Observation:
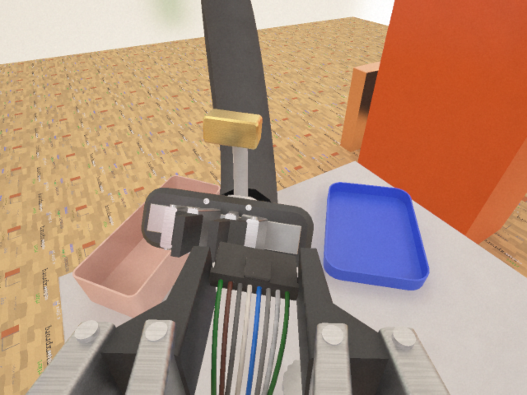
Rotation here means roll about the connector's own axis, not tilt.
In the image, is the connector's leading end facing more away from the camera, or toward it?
away

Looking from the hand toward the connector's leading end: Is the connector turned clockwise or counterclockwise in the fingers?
clockwise

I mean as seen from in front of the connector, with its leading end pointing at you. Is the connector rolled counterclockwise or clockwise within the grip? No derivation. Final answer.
counterclockwise

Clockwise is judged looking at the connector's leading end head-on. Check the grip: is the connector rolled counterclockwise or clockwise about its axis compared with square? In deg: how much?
counterclockwise, 14°
